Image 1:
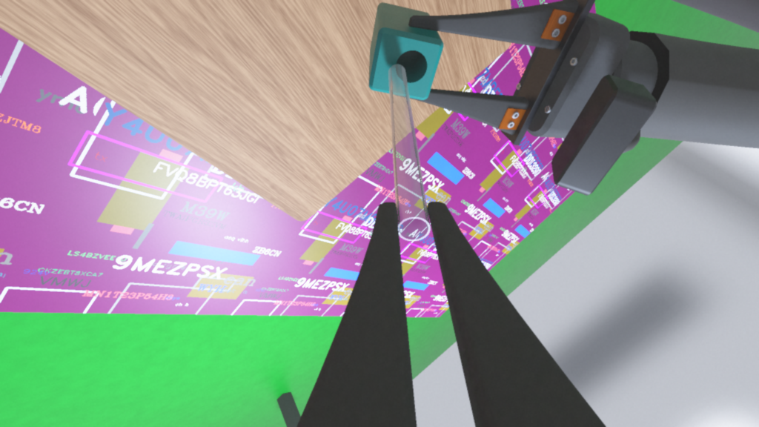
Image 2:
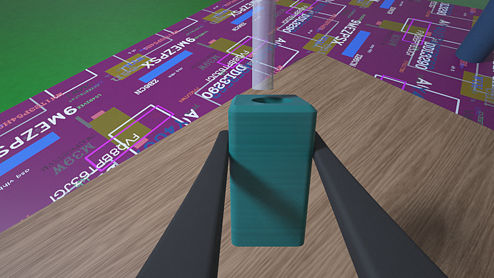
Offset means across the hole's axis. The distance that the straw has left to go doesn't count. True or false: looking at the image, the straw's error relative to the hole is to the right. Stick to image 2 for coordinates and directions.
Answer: False
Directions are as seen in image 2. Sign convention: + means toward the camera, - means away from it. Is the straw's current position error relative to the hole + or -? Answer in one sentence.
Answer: The error is -.
